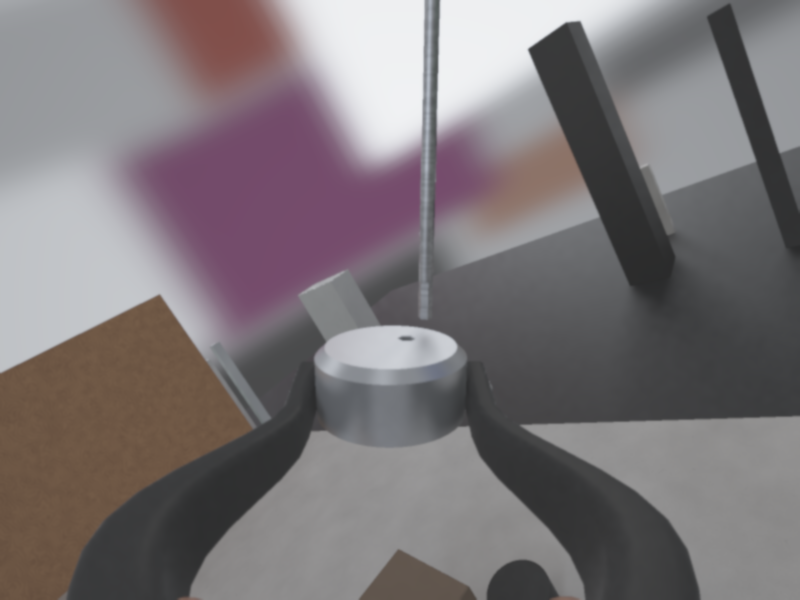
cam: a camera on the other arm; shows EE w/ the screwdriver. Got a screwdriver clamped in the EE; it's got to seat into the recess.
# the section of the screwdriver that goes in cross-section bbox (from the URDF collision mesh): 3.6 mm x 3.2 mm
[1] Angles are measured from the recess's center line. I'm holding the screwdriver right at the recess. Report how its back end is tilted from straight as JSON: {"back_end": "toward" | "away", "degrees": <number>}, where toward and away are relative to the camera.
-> {"back_end": "toward", "degrees": 2}
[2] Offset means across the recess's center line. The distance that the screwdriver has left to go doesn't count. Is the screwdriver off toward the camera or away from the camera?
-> away from the camera
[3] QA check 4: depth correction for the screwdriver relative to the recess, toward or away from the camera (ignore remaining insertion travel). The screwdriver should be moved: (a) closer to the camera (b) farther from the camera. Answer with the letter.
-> a
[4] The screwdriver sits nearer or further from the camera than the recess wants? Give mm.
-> Further, 9 mm.
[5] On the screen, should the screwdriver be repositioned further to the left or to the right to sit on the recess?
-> It should be repositioned further to the left.
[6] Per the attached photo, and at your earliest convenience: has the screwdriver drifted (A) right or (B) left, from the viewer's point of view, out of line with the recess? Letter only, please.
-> A
